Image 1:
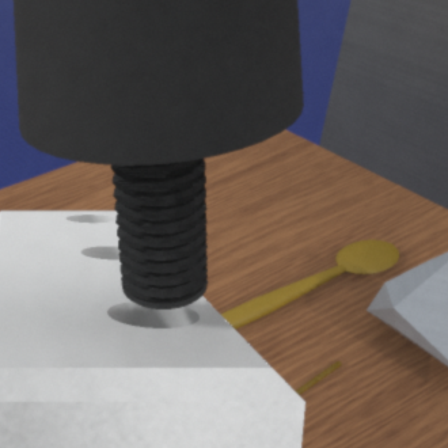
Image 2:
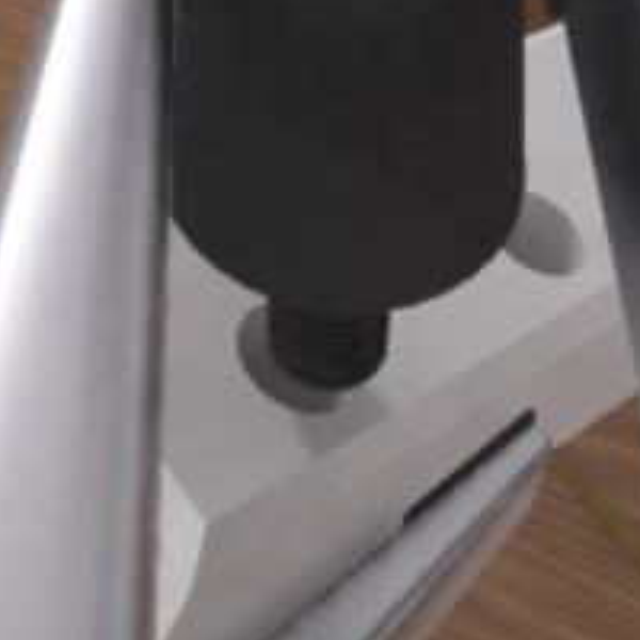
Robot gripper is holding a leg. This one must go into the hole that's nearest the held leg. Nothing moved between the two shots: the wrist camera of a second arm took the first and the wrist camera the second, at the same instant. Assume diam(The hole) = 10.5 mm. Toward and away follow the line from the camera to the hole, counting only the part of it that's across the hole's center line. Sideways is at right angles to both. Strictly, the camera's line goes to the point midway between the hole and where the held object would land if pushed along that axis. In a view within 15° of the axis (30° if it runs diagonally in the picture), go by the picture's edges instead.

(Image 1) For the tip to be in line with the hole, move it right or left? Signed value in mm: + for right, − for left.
-1.2

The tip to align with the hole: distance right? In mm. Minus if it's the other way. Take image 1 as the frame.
-1.2

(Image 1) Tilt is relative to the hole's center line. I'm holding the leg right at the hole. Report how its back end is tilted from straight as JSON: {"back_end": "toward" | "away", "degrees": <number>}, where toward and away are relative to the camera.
{"back_end": "toward", "degrees": 19}

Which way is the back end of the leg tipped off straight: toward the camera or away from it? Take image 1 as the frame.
The back end is tipped toward the camera.

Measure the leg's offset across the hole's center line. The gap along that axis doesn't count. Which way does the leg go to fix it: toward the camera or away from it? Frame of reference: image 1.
Toward the camera, 1.1 mm.

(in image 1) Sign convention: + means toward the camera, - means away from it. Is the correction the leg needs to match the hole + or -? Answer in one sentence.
The correction is +.
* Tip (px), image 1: [164, 286]
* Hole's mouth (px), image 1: [152, 314]
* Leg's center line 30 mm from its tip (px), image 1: [150, 22]
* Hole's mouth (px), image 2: [296, 356]
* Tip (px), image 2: [326, 340]
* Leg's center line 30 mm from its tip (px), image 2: [344, 68]
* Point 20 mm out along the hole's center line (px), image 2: [386, 179]
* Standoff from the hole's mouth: 3.0 mm
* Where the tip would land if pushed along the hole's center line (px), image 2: [314, 365]
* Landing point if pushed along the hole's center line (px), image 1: [163, 311]

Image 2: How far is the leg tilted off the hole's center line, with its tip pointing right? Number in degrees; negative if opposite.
+15

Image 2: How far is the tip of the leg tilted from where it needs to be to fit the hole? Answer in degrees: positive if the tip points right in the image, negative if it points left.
+15°
